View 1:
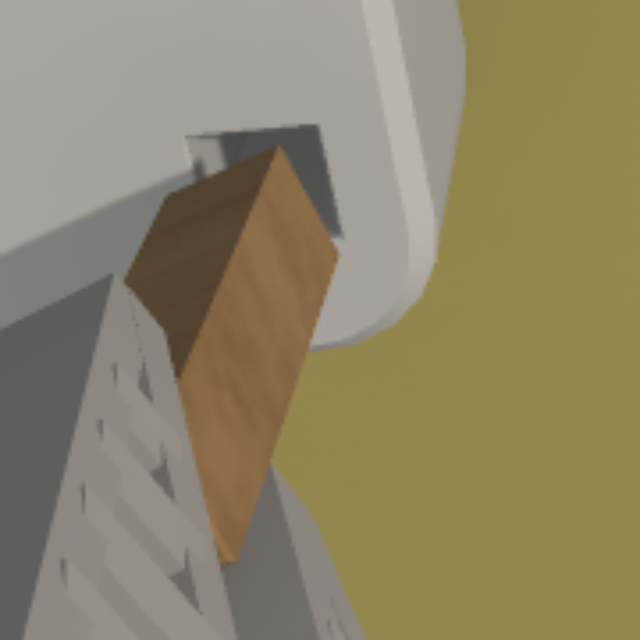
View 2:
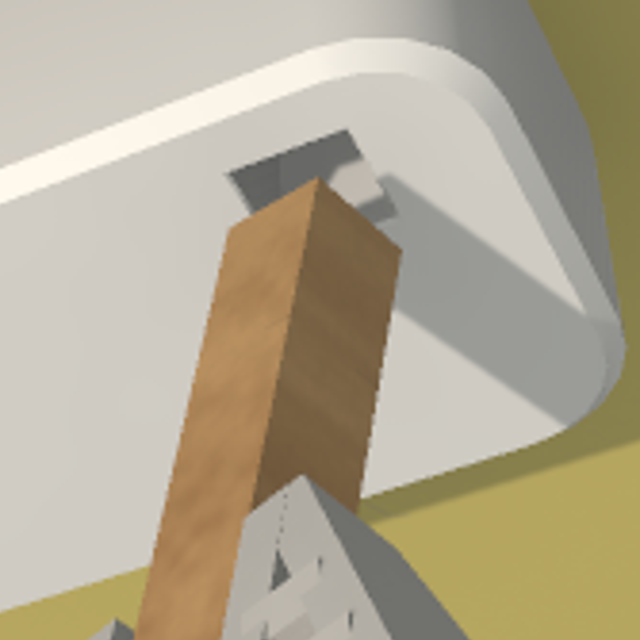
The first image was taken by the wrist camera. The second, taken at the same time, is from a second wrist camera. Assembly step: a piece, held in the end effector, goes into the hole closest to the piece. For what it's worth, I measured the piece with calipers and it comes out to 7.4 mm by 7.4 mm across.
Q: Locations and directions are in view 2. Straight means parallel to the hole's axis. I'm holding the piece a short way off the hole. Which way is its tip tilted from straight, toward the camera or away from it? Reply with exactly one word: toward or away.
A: toward
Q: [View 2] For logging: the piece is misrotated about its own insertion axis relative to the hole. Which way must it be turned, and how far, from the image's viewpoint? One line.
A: clockwise 19 degrees
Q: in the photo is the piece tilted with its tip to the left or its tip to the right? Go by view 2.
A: right
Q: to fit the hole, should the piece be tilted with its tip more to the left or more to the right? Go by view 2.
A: left
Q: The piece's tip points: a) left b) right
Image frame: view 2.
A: b
